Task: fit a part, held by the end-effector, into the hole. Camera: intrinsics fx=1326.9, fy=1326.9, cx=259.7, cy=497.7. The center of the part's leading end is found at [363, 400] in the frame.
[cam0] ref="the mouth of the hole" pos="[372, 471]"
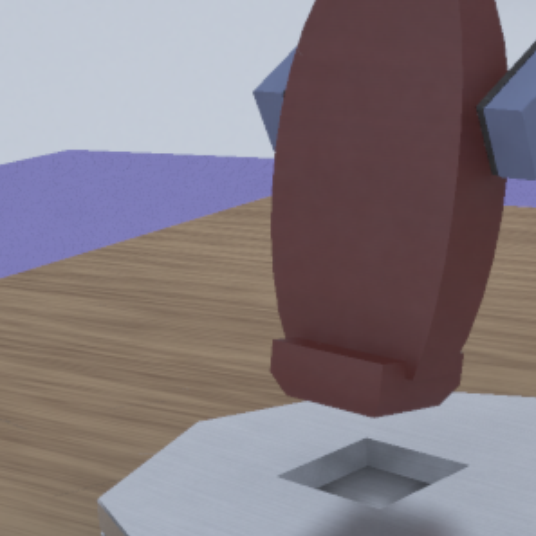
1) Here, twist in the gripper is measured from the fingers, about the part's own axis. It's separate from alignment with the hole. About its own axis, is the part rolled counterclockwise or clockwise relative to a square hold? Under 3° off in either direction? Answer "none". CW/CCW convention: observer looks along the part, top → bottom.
none
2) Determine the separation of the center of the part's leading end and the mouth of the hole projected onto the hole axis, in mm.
12.9
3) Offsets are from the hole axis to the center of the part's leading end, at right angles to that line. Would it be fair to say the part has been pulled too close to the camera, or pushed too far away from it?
pushed
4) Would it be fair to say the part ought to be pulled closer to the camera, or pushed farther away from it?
pulled
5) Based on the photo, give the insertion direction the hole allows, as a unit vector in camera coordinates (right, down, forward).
[0.06, 0.92, 0.38]
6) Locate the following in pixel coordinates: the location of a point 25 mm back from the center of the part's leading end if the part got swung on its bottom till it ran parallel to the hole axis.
[358, 261]
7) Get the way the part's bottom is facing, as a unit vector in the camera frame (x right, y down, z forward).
[-0.08, 0.96, 0.28]
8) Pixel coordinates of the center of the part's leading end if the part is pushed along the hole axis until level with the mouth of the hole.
[365, 468]
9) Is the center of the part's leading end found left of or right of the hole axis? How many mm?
1.3 mm left
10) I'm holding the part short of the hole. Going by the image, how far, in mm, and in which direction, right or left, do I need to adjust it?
1.3 mm, right
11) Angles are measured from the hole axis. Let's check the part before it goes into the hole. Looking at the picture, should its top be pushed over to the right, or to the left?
Left
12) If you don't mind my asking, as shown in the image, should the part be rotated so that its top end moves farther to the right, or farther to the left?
Its top end should move 8° farther to the left.
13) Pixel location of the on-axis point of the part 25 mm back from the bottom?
[377, 258]
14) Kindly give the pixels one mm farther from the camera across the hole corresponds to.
2.0
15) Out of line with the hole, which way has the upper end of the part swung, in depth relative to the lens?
Away from the lens
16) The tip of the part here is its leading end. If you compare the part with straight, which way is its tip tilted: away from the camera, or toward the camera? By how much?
Toward the camera, 7 degrees
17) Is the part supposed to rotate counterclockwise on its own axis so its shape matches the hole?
no
